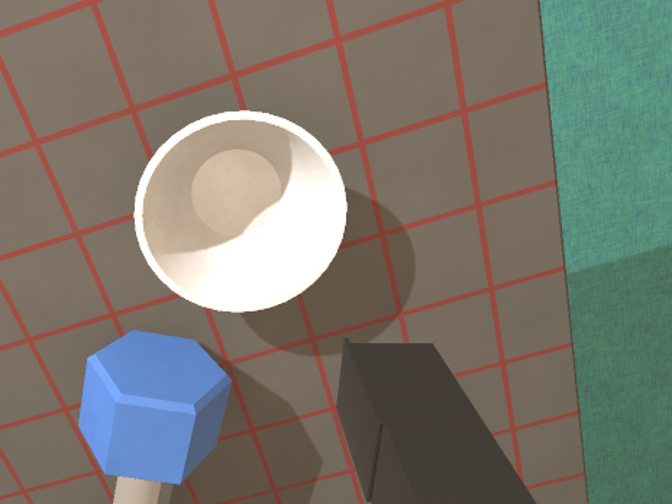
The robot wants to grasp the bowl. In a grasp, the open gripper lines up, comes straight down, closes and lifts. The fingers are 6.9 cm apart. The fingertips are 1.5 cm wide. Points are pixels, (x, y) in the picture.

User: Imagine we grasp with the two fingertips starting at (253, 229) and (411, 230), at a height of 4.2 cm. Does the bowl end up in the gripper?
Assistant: No
